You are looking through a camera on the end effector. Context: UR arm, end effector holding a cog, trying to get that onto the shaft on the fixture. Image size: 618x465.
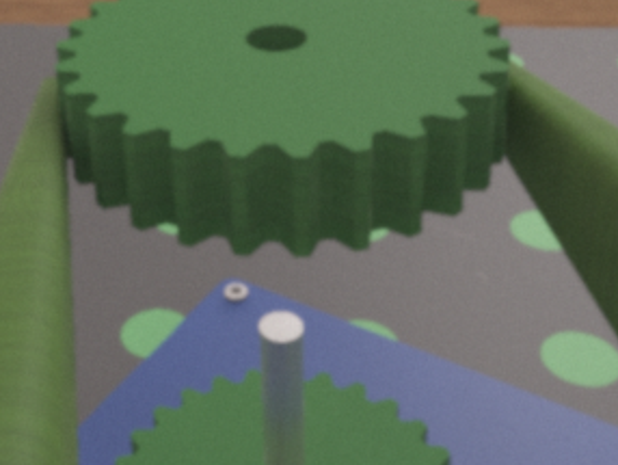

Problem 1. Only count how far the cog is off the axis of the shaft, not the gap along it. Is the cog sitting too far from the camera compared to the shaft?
No

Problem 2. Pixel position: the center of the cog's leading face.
(278, 124)

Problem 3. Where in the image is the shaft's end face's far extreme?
(280, 312)

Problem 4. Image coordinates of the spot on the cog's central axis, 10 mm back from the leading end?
(276, 51)

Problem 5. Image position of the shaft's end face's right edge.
(302, 326)

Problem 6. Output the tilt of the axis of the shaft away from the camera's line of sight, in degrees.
50°

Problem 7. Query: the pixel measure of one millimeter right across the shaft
7.5

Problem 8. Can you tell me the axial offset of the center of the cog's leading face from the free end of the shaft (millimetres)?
32 mm

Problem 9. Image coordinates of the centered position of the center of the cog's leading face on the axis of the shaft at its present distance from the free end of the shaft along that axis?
(276, 121)

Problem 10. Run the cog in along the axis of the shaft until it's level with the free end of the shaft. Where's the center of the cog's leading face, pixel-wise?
(283, 329)

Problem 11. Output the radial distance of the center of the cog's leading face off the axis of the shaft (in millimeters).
1 mm
